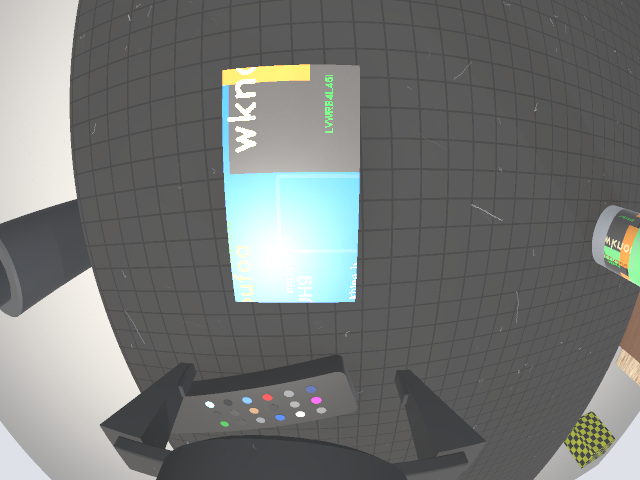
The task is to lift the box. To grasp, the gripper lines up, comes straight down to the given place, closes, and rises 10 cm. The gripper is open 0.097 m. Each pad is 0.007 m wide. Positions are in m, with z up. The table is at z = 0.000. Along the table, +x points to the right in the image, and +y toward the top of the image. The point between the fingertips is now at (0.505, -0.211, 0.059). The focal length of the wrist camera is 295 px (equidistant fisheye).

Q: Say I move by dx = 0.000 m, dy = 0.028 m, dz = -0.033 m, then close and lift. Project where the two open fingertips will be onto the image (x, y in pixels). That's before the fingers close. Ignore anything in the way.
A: (205, 289) and (386, 294)

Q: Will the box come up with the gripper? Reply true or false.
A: false

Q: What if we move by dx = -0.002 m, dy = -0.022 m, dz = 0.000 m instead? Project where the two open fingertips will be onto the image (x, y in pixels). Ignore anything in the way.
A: (200, 397) and (384, 404)

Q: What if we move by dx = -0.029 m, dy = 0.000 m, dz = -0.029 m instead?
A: (167, 331) and (331, 342)
